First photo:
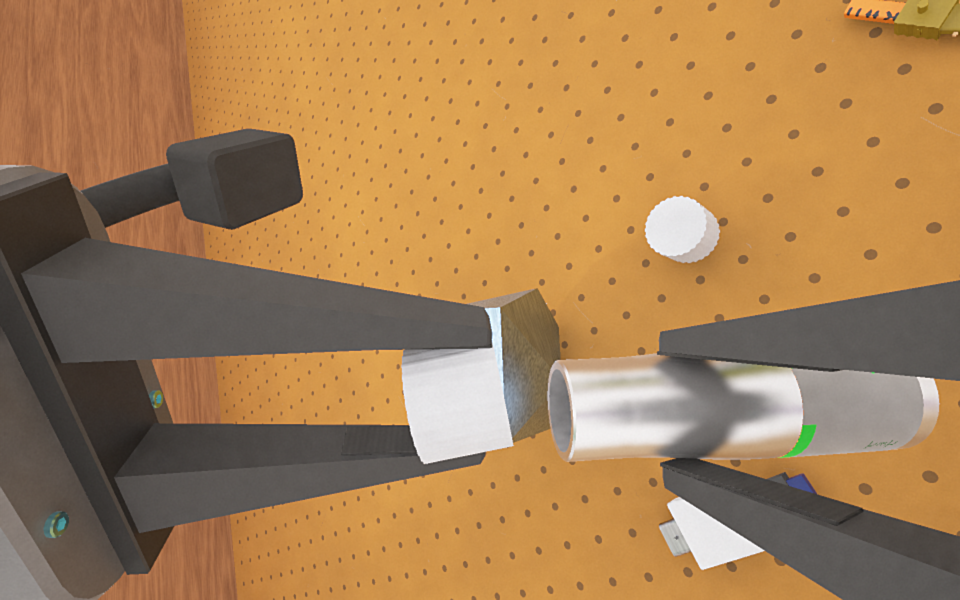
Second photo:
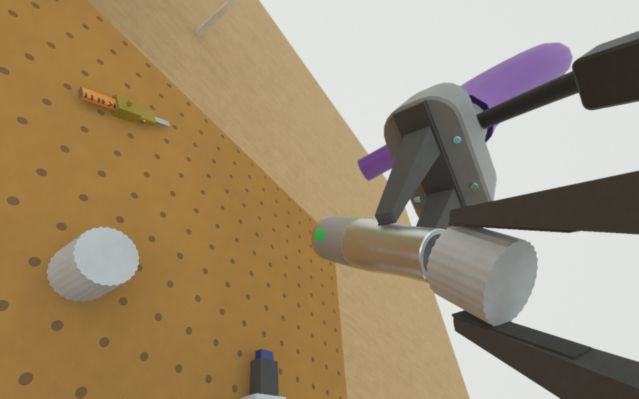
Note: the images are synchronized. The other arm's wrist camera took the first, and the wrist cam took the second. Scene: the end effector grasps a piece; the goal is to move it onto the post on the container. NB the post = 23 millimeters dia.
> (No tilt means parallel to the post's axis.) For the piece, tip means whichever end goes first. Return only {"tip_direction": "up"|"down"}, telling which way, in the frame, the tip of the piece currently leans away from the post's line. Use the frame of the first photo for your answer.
{"tip_direction": "up"}

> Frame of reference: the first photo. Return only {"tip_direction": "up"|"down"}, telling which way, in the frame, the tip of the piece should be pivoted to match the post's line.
{"tip_direction": "down"}

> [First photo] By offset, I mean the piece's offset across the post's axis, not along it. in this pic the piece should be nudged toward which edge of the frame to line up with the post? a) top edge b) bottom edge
b

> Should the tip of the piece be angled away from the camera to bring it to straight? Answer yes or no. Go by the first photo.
yes

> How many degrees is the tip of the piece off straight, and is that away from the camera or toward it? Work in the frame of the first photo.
8.1°, toward the camera

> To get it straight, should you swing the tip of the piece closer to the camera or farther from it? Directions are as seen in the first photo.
farther

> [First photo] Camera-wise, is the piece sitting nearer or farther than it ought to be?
farther
